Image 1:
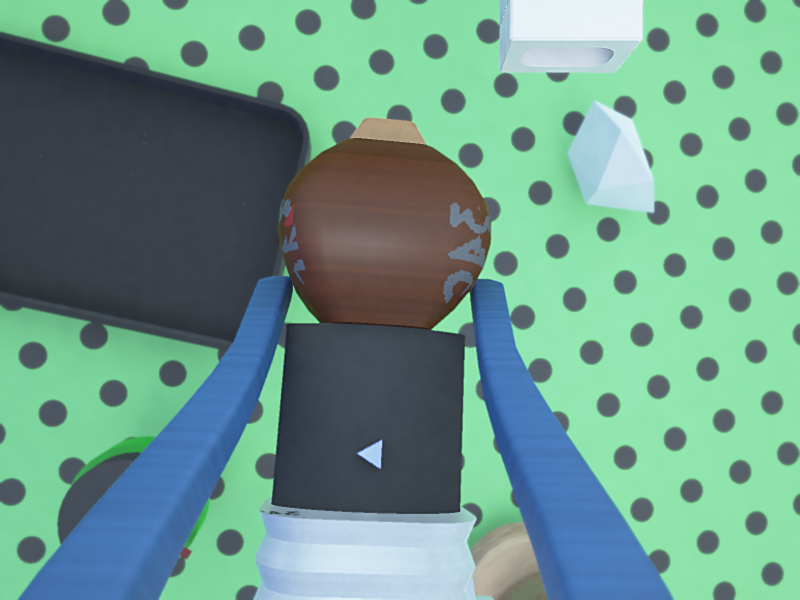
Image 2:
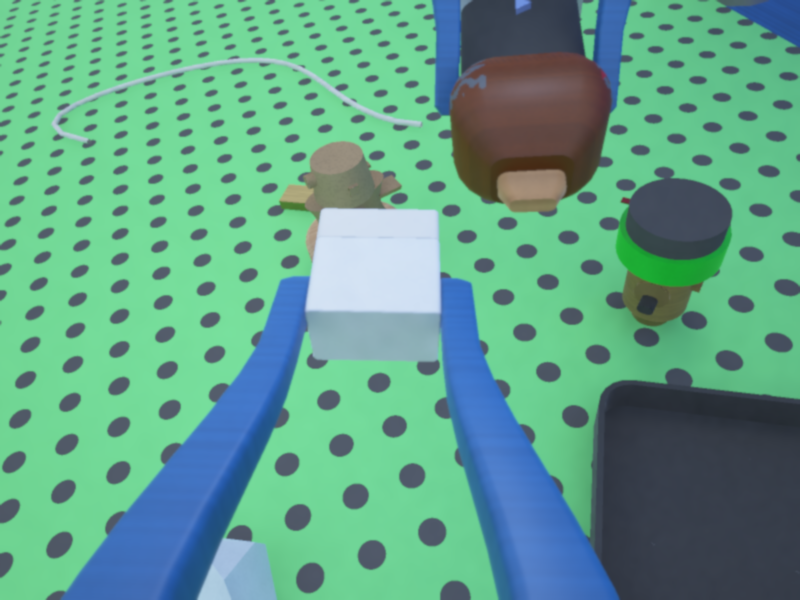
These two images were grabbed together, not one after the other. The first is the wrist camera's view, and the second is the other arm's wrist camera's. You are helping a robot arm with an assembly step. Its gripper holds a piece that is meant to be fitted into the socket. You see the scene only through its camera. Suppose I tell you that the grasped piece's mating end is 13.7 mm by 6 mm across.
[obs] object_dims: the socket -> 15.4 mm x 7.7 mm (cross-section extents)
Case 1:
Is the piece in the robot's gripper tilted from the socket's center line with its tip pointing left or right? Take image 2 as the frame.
left
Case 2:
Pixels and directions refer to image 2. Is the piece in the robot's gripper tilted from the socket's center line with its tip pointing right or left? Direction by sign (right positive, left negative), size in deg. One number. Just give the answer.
-3.0
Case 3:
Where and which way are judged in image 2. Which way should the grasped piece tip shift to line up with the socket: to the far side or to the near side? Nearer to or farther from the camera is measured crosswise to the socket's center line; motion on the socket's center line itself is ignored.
near side
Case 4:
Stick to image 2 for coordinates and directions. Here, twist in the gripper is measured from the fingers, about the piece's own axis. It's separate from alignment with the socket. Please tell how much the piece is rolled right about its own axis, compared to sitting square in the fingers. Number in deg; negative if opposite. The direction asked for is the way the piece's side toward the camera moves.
-7.3
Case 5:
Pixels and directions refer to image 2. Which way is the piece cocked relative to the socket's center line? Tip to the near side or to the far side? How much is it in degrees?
far side, 9.8°
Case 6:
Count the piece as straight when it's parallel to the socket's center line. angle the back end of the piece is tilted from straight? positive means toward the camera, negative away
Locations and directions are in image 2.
+9.8°
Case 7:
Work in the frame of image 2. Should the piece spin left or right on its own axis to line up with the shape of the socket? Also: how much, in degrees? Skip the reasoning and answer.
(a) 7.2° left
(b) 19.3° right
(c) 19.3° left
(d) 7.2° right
d
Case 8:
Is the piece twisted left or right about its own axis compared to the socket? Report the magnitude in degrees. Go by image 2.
left, 7.2°
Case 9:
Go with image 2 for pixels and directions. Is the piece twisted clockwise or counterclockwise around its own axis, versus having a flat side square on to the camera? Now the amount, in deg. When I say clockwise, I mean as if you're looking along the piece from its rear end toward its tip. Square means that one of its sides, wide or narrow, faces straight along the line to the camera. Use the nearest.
counterclockwise, 5.6°
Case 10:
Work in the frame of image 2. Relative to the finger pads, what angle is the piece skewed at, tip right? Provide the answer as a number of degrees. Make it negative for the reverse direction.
-1.8
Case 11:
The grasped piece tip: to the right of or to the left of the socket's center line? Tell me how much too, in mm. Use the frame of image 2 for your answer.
right, 29.8 mm
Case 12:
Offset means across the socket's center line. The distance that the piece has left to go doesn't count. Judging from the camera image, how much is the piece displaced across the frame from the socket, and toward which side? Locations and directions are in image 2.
29.8 mm toward the right
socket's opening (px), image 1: (566,57)
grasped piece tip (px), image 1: (389,124)
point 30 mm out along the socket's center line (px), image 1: (565,232)
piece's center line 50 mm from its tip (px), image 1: (372,414)
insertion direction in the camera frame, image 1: [0.01, -1.00, 0.02]
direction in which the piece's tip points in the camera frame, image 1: [0.05, -0.98, 0.20]
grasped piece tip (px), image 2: (532,205)
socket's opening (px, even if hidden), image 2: (380,235)
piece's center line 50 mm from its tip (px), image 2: (521,44)
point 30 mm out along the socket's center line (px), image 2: (386,140)
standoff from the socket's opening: 11.1 mm
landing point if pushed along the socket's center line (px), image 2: (539,244)
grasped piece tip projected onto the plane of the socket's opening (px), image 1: (390,61)
